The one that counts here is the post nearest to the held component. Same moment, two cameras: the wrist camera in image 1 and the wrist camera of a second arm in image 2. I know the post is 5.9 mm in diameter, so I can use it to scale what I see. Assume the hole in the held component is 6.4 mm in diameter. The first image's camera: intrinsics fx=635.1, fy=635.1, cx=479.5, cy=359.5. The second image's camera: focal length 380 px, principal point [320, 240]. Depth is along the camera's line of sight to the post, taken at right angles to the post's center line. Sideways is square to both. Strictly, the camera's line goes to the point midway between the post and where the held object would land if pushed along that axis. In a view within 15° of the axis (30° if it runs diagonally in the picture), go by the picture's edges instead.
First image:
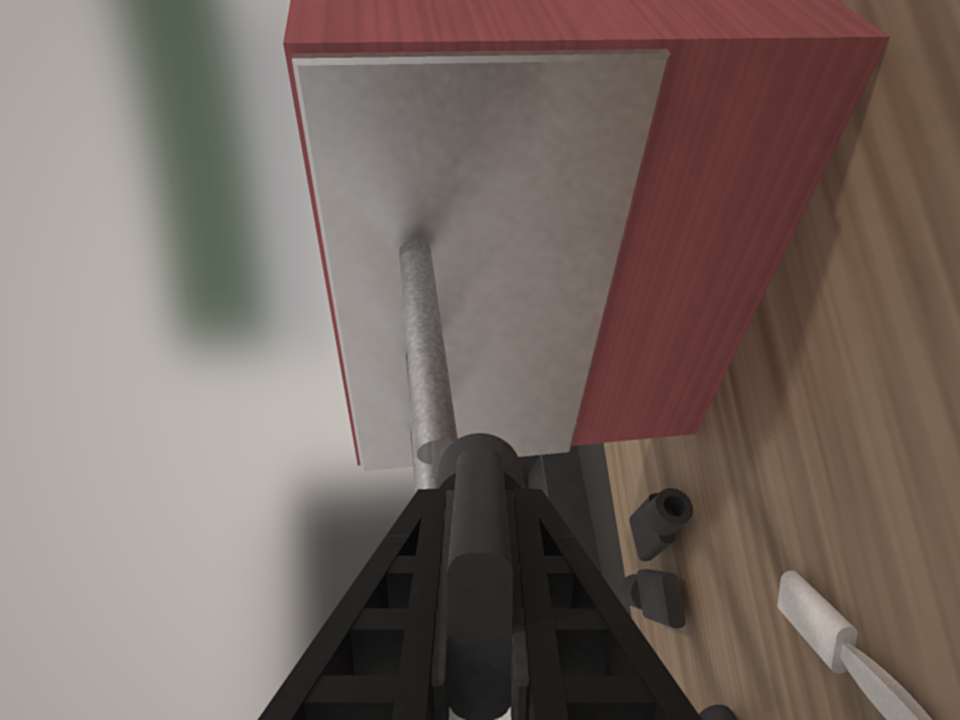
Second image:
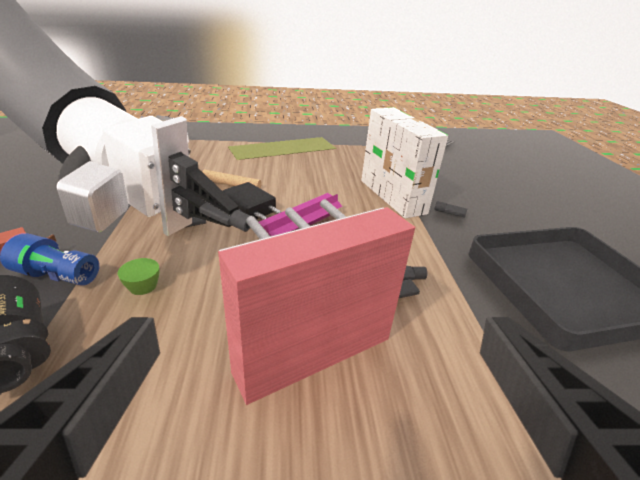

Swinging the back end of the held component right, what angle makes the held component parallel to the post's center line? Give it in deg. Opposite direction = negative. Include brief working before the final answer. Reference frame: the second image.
Leading end at [248, 224]
30 mm back along its center line: [212, 207]
If it were straight, that would be at [233, 204]
The difference has a component of 17.7 px left
At about 1.44 px/mm, that's 17.7 / 1.44 = 12.3 mm
Its back end leans asin(12.3 / 30) = 24° that way, so its leading end points right
Answer: 24
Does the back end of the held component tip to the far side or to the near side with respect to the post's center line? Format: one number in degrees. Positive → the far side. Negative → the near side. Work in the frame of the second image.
-26
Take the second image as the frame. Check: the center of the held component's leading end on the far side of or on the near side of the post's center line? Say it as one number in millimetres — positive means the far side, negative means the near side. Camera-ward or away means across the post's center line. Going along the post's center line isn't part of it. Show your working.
The second image: leading end at [248, 224], post at [250, 220]
The first image: leading end at [480, 471], post at [438, 452]
Let g be the gap along the axis, d the offset away from the second image's camera, and s the offset to the right in the second image
s ≈ -2.6 mm
In the second image it looks -1.5 mm out along the axis: 0.6 g - 0.8 d - 0.01 s = -1.5
In the first image it looks 3.2 mm out along the axis: 0.82 g + 0.31 d + 0.47 s = 3.2
Solving: g = 3.6 mm, d = 4.6 mm
Answer: 4.6
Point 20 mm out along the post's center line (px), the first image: [454, 595]
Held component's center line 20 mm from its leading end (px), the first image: [480, 549]
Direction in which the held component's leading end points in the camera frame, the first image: [0.00, -0.23, 0.97]
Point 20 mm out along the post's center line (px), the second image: [239, 206]
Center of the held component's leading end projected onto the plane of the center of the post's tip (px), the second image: [250, 227]
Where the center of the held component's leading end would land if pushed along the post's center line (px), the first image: [476, 449]
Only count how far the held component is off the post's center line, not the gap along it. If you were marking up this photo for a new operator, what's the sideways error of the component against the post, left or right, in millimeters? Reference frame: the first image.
Right, 5.3 mm
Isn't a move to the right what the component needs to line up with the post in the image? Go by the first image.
No
